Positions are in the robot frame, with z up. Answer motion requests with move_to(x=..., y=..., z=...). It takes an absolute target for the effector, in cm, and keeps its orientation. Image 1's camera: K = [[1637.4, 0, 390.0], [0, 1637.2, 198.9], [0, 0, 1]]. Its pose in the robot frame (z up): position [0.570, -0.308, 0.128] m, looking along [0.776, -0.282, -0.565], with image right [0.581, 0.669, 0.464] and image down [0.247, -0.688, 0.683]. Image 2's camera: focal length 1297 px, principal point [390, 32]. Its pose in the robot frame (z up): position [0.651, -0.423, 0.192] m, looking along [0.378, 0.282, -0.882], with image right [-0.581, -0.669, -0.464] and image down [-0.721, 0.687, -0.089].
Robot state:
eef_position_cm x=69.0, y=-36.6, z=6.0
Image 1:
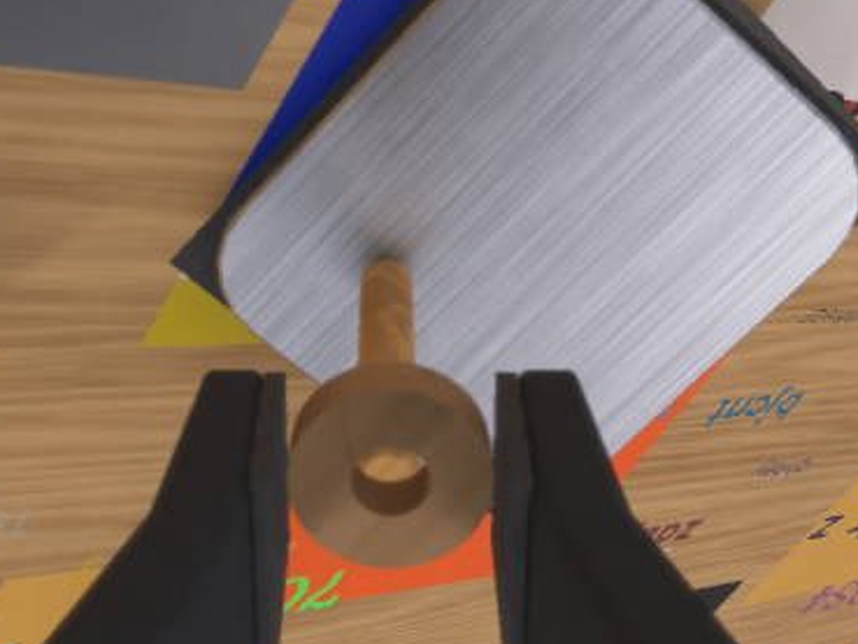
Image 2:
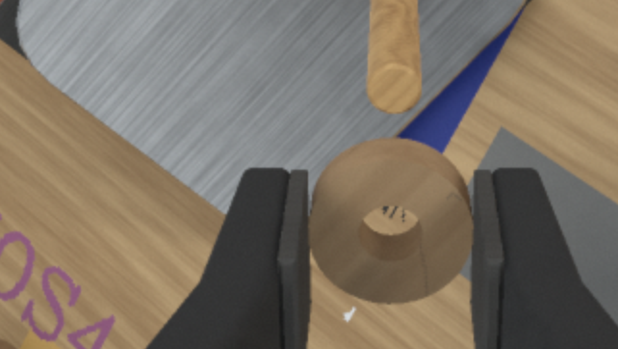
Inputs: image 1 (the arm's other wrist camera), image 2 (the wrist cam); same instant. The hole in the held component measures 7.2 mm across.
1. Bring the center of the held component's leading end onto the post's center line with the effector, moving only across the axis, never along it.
move_to(x=69.5, y=-37.4, z=6.4)
